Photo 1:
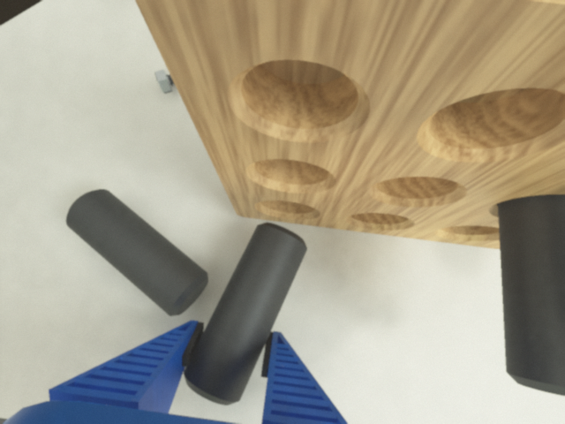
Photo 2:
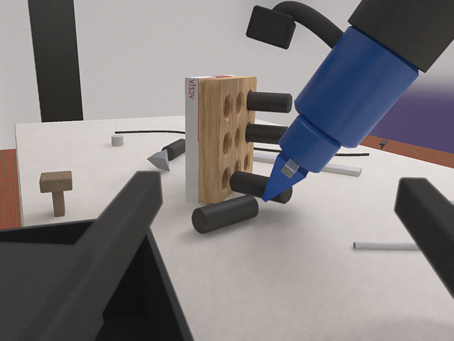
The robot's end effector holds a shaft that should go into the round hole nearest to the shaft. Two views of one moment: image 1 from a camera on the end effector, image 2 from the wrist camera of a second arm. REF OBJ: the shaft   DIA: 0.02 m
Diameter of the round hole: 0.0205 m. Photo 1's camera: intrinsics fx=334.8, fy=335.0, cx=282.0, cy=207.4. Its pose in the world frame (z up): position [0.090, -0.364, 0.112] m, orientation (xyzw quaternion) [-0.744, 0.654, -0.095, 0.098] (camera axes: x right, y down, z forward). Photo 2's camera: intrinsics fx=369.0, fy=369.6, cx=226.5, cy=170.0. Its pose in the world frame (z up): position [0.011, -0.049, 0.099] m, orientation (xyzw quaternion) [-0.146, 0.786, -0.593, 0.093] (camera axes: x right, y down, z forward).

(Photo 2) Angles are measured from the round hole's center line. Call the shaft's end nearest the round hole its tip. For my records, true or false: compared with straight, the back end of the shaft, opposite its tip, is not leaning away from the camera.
True
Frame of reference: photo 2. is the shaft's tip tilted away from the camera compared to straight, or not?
yes
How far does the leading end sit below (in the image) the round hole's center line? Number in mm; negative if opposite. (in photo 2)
0
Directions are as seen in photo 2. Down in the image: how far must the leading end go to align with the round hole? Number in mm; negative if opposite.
0
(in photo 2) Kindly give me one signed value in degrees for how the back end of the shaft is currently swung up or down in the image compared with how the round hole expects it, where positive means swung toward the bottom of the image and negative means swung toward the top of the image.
+4°
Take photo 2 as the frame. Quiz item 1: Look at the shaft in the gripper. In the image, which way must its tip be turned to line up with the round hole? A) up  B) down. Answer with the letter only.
B
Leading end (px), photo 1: (284, 232)
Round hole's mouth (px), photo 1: (287, 210)
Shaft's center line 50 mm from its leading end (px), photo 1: (218, 370)
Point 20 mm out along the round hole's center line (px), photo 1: (280, 265)
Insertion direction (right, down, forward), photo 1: [0.13, -0.95, 0.27]
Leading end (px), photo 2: (234, 180)
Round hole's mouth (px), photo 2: (226, 179)
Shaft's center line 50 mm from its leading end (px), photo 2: (281, 191)
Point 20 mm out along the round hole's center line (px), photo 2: (246, 182)
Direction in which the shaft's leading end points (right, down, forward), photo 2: [-0.79, -0.17, 0.59]
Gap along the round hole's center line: 8 mm
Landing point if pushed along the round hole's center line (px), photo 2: (226, 179)
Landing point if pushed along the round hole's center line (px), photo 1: (287, 210)
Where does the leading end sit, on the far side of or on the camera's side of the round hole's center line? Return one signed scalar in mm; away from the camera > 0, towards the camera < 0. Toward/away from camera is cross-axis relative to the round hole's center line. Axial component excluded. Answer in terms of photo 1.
0
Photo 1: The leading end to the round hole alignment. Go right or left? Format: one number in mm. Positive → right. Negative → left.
0
